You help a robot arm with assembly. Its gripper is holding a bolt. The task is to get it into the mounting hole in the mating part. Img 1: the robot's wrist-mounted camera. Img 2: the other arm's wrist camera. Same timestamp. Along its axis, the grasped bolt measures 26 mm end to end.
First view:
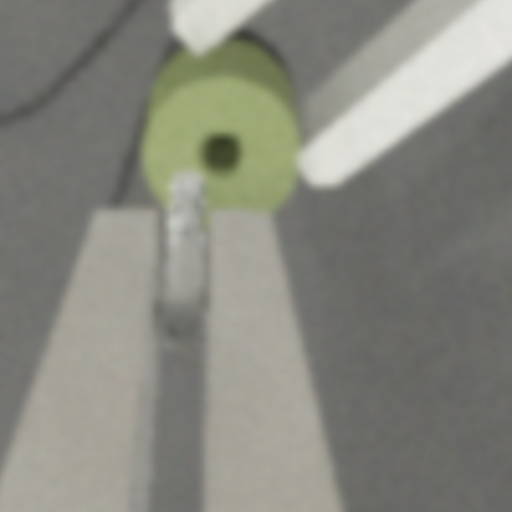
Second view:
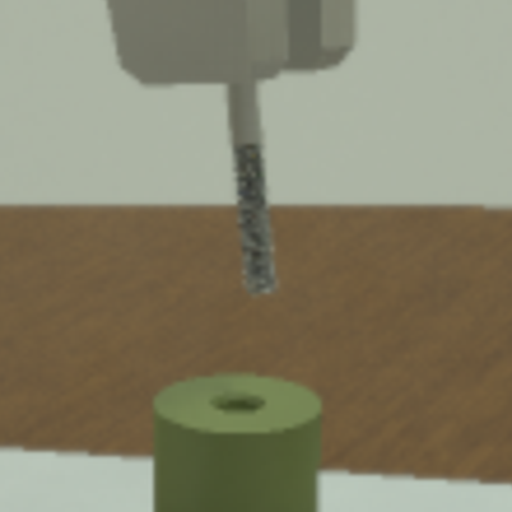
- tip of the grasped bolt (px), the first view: (188, 185)
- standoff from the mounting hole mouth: 9.8 mm
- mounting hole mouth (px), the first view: (221, 154)
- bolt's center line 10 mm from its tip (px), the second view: (250, 181)
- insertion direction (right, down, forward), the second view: [-0.02, 0.98, 0.20]
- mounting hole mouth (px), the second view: (237, 402)
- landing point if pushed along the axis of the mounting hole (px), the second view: (259, 394)
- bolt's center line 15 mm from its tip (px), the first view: (184, 262)
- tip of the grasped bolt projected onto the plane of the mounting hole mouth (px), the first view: (190, 155)
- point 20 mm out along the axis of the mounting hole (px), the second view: (241, 187)
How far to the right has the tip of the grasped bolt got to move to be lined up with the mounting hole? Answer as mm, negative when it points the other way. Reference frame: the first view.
3.0
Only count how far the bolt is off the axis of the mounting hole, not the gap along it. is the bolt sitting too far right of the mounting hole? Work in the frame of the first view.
no
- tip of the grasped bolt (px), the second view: (261, 291)
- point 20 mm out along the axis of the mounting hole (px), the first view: (220, 217)
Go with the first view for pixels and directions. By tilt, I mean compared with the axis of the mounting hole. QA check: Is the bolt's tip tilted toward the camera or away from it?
The tip is tilted 9° toward the camera.
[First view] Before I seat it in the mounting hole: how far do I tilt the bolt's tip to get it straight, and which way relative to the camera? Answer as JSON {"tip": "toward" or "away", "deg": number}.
{"tip": "away", "deg": 9}
